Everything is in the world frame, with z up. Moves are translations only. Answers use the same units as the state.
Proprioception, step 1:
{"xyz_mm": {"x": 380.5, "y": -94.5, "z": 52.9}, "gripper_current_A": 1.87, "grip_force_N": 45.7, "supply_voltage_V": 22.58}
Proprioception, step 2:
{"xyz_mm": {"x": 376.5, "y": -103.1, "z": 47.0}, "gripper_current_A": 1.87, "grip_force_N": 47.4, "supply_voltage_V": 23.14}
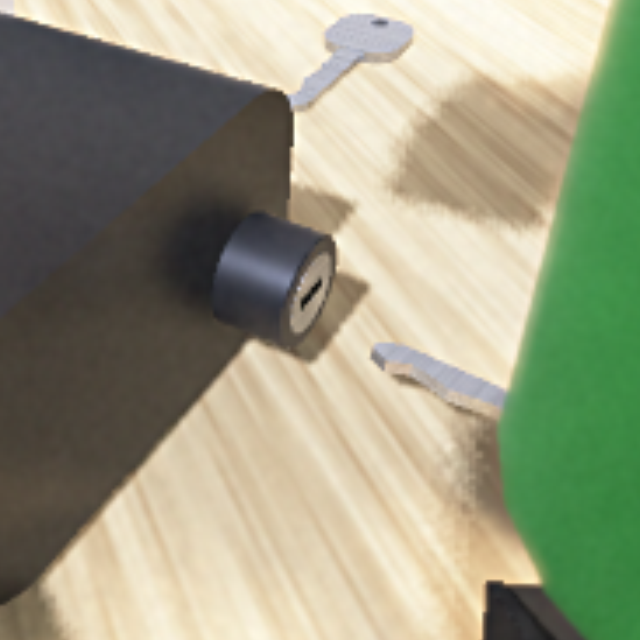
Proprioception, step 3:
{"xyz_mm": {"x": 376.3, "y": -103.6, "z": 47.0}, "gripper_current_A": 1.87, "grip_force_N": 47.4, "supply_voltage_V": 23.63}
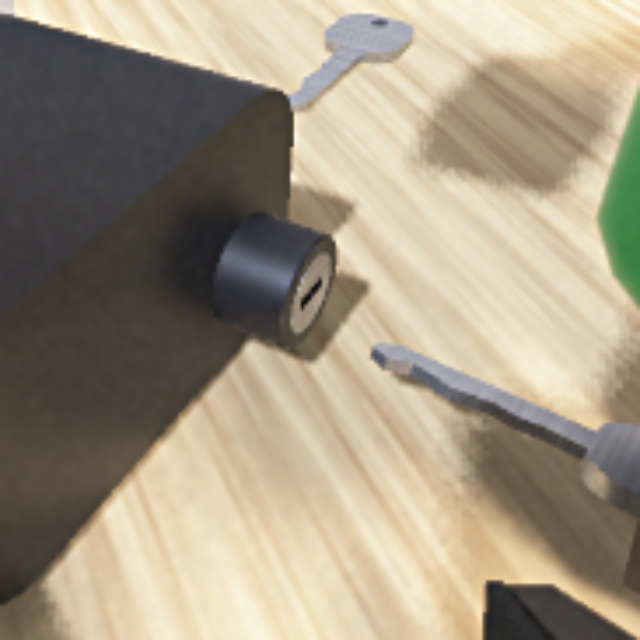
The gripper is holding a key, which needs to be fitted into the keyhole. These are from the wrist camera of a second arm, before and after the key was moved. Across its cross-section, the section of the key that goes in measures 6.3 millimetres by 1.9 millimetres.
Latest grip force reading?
47.4 N
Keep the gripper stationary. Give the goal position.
{"x": 376.3, "y": -103.6, "z": 47.0}
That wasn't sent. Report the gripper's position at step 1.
{"x": 380.5, "y": -94.5, "z": 52.9}
